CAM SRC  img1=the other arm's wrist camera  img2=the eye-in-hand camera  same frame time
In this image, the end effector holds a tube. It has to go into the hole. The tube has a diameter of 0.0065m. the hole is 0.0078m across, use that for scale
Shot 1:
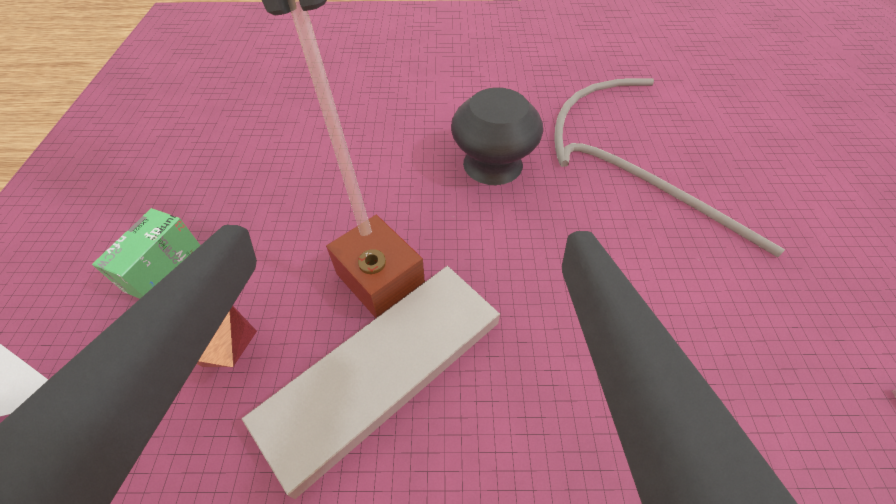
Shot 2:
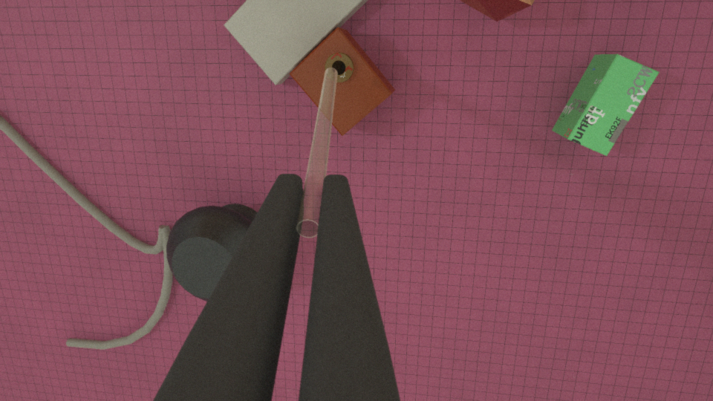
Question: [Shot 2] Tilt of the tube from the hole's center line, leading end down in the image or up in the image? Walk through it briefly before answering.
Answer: Leading end at [331, 73]
50 mm back along its center line: [325, 114]
If it were straight, that would be at [307, 77]
The difference has a component of 37.0 px down in the image
At about 2.5 px/mm, that's 37.0 / 2.5 = 14.8 mm
Its back end leans asin(14.8 / 50) = 17° that way, so its leading end points up in the image
Answer: Up
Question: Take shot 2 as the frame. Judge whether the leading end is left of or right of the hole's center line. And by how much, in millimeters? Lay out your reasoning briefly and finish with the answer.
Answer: Leading end at [331, 73], hole at [338, 67]
Gap along the axis ≈ 22.4 mm
Pushed straight in, it lands at [338, 72]
Its miss has a component of 0.1 px right
Scale that way ≈ 1.77 px/mm
Offset = 0.1 / 1.77 = 0.1 mm
Answer: 0.1 mm right
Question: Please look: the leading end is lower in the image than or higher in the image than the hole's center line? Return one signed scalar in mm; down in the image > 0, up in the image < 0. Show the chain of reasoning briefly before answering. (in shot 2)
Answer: Leading end at [331, 73], hole at [338, 67]
Gap along the axis ≈ 22.4 mm
Pushed straight in, it lands at [338, 72]
Its miss has a component of 4.8 px down in the image
Scale that way ≈ 1.87 px/mm
Offset = 4.8 / 1.87 = 2.6 mm
Answer: 2.6
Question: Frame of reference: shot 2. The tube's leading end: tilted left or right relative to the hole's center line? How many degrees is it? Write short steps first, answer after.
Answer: Leading end at [331, 73]
50 mm back along its center line: [325, 114]
If it were straight, that would be at [307, 77]
The difference has a component of 15.6 px right
At about 2.39 px/mm, that's 15.6 / 2.39 = 6.5 mm
Its back end leans asin(6.5 / 50) = 7° that way, so its leading end points left
Answer: 7° left
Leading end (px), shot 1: [365, 232]
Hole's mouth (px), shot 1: [371, 259]
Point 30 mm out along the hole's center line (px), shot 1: [363, 227]
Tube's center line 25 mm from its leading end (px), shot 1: [353, 192]
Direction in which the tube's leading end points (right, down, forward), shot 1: [0.14, 0.80, 0.59]
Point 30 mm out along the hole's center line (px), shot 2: [327, 68]
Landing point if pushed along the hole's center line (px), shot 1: [371, 256]
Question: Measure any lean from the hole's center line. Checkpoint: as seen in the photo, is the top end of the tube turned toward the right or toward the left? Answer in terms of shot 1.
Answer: left
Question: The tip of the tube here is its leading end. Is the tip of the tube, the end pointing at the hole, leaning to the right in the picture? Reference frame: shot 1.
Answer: Yes
